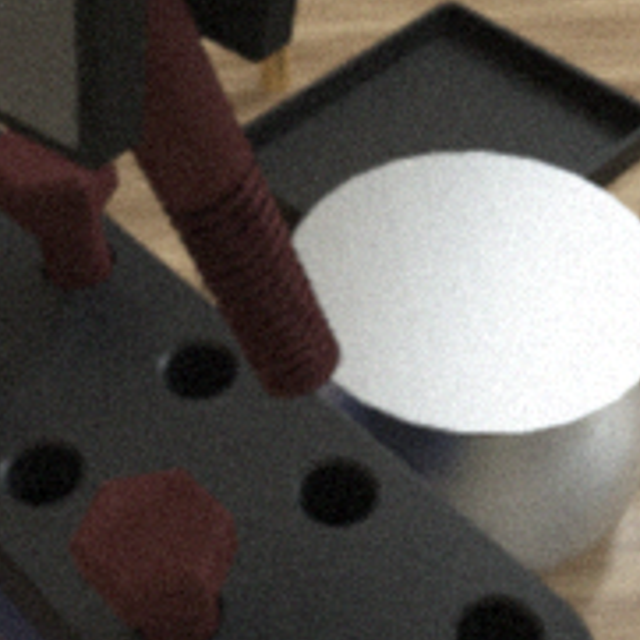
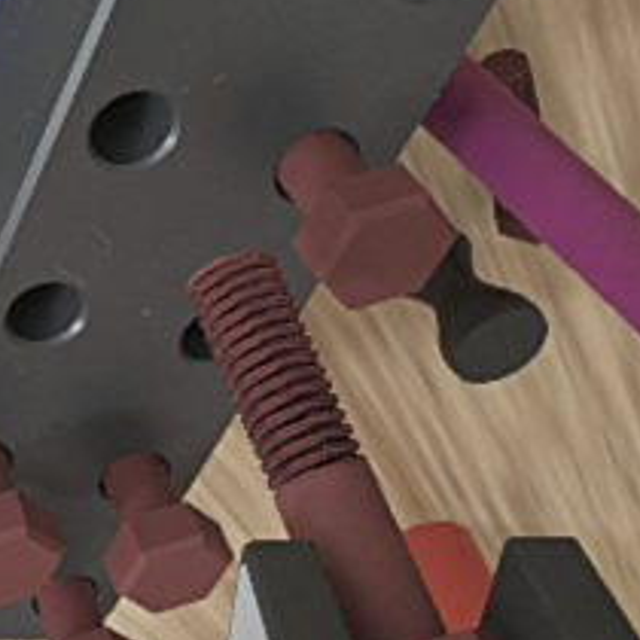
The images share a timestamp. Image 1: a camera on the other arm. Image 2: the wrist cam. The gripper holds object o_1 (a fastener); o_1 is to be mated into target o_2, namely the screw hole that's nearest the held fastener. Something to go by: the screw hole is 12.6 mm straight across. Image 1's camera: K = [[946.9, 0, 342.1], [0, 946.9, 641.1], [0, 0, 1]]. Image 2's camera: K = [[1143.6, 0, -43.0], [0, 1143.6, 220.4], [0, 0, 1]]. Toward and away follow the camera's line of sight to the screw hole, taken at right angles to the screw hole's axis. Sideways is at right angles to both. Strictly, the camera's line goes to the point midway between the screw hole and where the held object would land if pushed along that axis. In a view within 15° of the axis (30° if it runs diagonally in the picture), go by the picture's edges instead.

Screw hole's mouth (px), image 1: [336, 491]
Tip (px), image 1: [301, 368]
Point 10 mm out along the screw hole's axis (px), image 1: [336, 452]
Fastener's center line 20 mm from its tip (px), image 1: [236, 240]
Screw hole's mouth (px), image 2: [133, 131]
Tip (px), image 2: [229, 272]
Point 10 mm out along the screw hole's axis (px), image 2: [157, 170]
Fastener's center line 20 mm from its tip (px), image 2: [292, 416]
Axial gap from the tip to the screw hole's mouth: 29.0 mm
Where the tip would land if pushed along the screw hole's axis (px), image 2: [152, 149]
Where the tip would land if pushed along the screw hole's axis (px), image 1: [308, 497]

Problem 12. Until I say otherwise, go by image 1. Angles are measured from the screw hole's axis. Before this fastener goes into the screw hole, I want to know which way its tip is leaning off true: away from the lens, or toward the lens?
Toward the lens

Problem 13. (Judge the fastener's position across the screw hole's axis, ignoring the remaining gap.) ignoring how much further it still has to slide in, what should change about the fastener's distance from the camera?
make it farther

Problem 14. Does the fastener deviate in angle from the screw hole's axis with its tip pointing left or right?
Right

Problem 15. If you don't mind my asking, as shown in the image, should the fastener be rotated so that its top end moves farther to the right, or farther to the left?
Its top end should move 20° farther to the right.

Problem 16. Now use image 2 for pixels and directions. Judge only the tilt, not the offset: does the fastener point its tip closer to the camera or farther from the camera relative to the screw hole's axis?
Closer
